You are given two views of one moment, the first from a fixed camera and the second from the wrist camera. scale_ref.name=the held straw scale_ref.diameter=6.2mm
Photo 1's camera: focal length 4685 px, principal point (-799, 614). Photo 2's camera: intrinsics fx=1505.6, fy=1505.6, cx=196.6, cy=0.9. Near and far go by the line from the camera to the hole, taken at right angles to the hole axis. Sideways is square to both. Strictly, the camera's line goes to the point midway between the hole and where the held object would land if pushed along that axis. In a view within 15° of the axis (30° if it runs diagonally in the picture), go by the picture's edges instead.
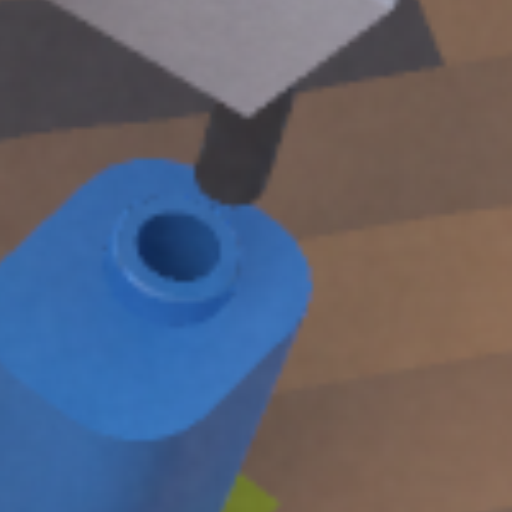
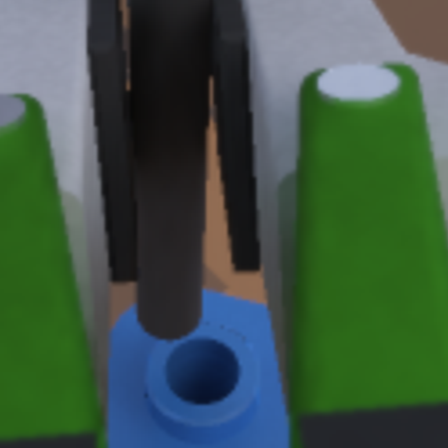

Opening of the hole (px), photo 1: (178, 246)
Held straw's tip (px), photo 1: (230, 176)
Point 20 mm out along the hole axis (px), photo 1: (231, 103)
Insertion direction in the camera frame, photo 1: [-0.04, 0.52, 0.86]
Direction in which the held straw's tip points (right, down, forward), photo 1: [0.01, 0.51, 0.86]
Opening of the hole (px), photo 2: (202, 370)
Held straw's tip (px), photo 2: (169, 311)
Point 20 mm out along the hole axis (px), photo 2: (199, 251)
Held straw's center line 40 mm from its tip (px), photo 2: (170, 32)
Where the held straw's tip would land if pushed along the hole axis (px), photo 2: (171, 353)
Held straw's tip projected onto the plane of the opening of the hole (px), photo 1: (210, 229)
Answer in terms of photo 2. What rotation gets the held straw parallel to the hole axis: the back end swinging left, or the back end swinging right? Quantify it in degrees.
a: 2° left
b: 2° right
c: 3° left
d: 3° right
a
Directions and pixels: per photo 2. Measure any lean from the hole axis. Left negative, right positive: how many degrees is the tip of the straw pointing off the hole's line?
-2°
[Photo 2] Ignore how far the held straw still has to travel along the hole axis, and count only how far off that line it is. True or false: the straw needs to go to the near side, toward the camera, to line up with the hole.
True
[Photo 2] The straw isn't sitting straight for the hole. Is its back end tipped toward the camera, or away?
Toward
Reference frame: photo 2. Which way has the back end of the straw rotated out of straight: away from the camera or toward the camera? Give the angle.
Toward the camera, 2°
